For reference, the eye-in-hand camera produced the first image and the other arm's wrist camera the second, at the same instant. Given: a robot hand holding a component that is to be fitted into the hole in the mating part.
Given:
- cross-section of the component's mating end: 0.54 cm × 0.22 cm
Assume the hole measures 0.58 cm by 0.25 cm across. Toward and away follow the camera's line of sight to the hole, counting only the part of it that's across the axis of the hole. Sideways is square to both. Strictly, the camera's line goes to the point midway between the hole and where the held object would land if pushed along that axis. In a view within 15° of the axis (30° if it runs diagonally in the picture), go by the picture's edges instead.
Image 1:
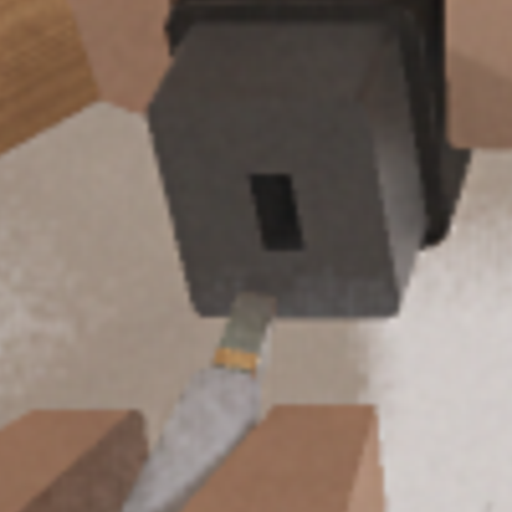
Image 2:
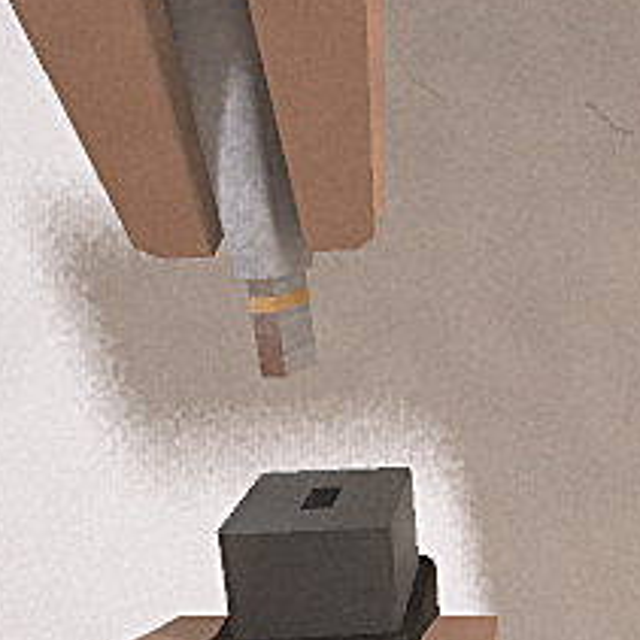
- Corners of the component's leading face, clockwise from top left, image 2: (261, 377), (294, 362), (318, 362), (286, 377)
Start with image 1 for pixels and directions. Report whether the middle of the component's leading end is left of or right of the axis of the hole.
Right
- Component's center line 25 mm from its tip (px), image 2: (242, 43)
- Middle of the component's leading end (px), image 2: (290, 370)
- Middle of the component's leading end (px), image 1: (253, 328)
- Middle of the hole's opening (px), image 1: (277, 213)
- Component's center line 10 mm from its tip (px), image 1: (211, 447)
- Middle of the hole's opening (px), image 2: (321, 497)
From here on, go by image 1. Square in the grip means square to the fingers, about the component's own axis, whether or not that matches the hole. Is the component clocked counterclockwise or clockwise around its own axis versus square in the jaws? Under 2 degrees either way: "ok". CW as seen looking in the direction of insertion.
Clockwise
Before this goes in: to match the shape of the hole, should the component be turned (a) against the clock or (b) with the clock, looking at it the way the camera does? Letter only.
a
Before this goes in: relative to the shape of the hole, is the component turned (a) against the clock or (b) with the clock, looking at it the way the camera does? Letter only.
b
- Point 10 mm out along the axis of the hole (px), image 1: (233, 316)
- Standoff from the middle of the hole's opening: 11.0 mm
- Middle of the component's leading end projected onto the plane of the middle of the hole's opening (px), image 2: (304, 498)
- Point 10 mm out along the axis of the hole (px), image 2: (309, 381)
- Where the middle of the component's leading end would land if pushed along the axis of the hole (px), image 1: (300, 214)
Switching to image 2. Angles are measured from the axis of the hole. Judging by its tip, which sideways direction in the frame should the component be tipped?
Left
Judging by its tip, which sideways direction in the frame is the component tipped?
Right
